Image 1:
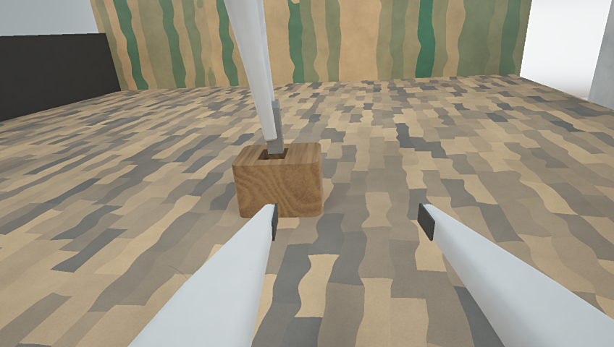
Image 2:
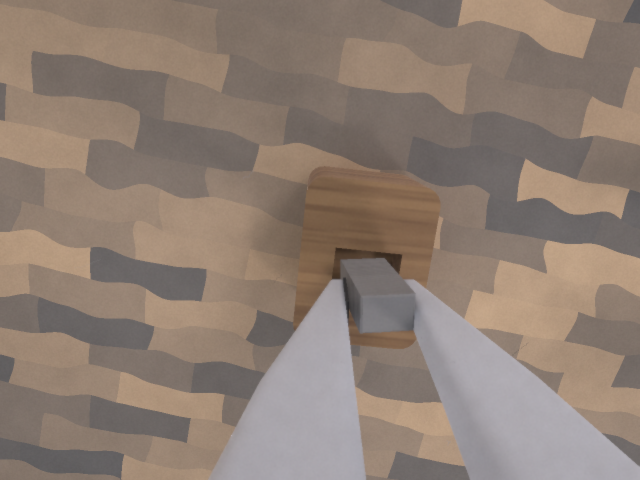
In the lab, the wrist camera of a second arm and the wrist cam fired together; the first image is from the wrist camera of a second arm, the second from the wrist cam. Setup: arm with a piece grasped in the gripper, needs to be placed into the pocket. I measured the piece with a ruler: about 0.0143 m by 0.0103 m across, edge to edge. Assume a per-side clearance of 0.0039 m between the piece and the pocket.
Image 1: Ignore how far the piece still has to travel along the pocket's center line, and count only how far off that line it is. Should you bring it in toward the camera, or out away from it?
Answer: In toward the camera
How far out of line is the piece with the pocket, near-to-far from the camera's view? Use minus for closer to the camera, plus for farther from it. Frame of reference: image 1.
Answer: +1.3 mm
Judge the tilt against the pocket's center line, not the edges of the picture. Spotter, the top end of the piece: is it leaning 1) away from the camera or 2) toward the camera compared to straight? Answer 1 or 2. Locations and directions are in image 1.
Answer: 2
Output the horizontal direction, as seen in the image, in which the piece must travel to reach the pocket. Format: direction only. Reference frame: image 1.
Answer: left
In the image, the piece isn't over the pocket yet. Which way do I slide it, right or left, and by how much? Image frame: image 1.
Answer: Left, 2.2 mm
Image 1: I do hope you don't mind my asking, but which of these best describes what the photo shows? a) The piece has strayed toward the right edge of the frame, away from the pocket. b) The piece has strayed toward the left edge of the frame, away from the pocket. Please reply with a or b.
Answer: a
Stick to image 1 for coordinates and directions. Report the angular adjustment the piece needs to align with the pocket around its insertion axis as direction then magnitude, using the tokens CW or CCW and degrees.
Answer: CW 6
